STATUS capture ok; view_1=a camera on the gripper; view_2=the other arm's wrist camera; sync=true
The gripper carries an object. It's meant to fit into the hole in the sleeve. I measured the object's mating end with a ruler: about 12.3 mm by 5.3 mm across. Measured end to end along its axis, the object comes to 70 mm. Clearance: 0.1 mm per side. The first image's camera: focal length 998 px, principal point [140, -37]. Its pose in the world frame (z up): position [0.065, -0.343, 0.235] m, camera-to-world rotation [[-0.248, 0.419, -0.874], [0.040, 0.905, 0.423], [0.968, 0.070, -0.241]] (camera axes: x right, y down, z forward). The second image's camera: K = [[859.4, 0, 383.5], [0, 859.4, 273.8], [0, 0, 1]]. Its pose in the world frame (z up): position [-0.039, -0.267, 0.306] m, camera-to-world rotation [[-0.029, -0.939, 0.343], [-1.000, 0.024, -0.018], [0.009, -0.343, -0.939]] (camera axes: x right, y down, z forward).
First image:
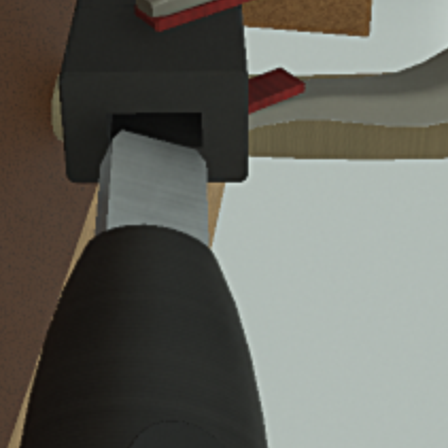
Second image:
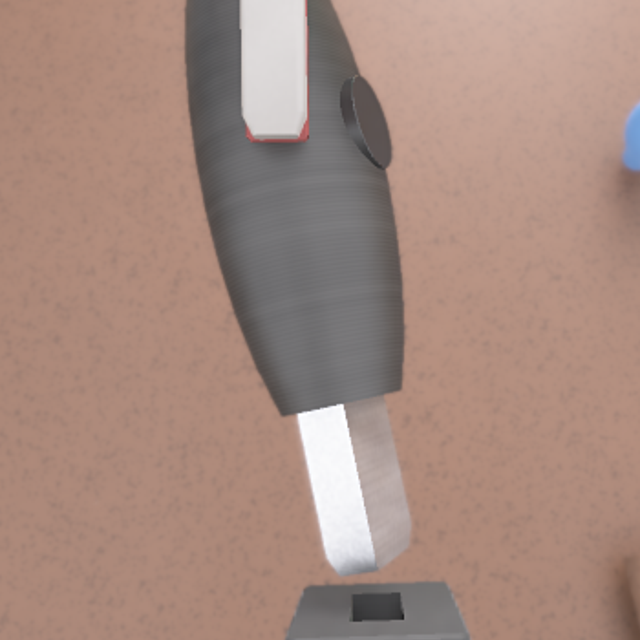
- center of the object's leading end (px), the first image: [153, 151]
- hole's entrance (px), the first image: [154, 130]
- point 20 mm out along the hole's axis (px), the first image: [148, 231]
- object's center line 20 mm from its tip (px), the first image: [150, 283]
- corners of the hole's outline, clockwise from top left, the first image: [106, 113], [201, 112], [202, 147], [108, 148]
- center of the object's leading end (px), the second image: [375, 561]
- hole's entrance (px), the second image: [376, 606]
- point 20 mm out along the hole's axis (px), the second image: [372, 417]
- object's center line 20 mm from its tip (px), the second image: [337, 379]
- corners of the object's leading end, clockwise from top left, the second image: [339, 576], [374, 552], [408, 547], [378, 571]
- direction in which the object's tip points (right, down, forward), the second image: [0.21, 0.97, -0.13]
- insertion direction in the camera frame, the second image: [0.03, 0.99, -0.15]
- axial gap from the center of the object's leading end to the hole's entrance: 0.0046 m
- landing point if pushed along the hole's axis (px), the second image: [377, 606]
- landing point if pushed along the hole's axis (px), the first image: [154, 130]
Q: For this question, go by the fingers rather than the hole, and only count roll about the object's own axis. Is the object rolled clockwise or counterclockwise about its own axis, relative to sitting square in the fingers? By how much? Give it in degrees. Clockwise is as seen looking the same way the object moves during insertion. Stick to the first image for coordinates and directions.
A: 20.4° clockwise
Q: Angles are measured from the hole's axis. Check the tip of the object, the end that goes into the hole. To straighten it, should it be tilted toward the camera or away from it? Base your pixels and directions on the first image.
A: Away from it
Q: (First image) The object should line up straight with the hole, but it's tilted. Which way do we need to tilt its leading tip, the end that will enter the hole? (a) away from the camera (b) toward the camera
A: a
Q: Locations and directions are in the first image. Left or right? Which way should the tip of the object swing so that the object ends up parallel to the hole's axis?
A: right
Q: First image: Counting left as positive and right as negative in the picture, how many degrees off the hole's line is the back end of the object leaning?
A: -1.6°
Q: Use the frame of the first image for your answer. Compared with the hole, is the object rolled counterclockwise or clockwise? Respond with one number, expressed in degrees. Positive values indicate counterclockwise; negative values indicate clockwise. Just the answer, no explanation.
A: -21.5
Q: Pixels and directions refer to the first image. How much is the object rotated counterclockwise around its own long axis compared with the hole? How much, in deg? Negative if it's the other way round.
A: -21.5
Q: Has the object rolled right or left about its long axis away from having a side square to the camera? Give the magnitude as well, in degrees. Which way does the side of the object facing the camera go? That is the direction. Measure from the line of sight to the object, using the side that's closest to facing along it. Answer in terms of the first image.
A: 18.2° right
